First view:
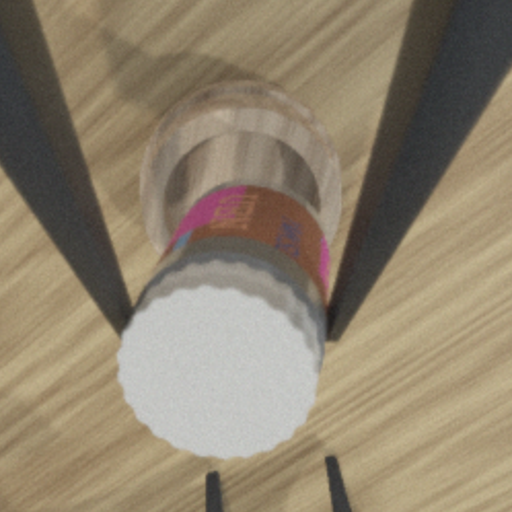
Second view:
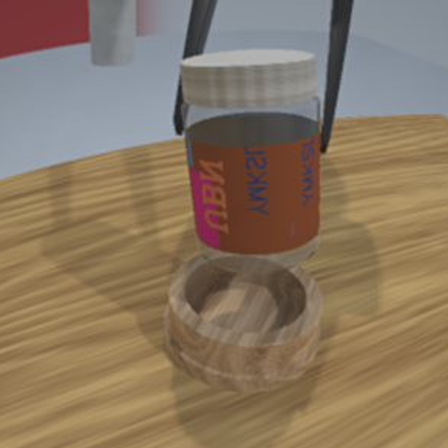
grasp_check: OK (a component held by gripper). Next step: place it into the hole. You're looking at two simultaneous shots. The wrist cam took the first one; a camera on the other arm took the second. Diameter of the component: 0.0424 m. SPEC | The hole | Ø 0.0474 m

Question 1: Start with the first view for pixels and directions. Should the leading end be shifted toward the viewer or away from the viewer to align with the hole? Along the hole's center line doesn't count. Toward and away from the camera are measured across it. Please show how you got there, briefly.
The first view: leading end at (253, 252), hole at (241, 210)
The second view: leading end at (258, 245), hole at (246, 290)
Let g be the gap along the axis, d the offset away from the first view's camera, and s the offset to the right in the first view
s ≈ 2.5 mm
In the first view it looks 11.5 mm out along the axis: 0.39 g + 0.92 d - 0.01 s = 11.5
In the second view it looks 16.4 mm out along the axis: 0.79 g - 0.62 d = 16.4
Solving: g = 23.0 mm, d = 2.8 mm
Answer: Toward

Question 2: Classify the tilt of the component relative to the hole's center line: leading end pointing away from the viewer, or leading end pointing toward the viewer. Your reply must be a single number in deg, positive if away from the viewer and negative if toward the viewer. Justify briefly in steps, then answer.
Leading end at (253, 252)
50 mm back along its center line: (227, 340)
If it were straight, that would be at (261, 353)
The difference has a component of 14.4 px toward the viewer
At about 3.83 px/mm, that's 14.4 / 3.83 = 3.8 mm
Its tail end leans asin(3.8 / 50) = 4° that way, so its leading end points away from the viewer
Answer: +4
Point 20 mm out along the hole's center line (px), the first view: (243, 238)
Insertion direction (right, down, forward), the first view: [0.00, -0.58, 0.82]
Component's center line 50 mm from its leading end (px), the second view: (250, 106)
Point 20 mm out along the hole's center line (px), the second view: (251, 247)
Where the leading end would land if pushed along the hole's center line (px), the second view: (252, 296)
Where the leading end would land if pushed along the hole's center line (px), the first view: (250, 218)
